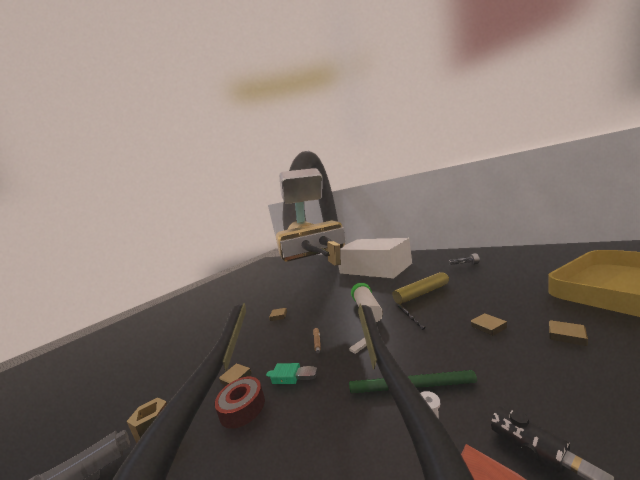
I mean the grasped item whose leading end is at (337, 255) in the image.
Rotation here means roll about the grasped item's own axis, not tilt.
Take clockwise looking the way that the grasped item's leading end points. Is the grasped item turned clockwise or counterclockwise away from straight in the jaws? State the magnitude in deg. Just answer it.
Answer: Counterclockwise, 7.0°
